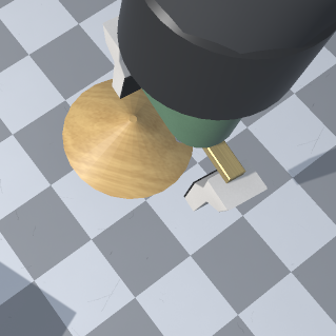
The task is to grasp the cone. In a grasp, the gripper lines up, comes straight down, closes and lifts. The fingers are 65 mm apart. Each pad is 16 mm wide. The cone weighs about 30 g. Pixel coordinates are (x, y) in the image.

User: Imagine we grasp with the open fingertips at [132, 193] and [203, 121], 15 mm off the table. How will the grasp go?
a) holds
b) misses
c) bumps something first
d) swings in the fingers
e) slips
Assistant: b
